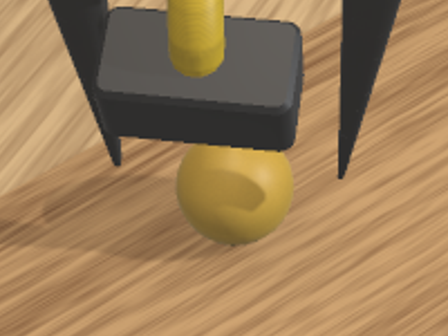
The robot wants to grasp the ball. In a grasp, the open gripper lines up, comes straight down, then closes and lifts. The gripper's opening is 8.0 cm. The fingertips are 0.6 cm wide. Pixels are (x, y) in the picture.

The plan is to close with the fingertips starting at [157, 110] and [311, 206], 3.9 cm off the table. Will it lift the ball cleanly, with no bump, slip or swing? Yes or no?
No
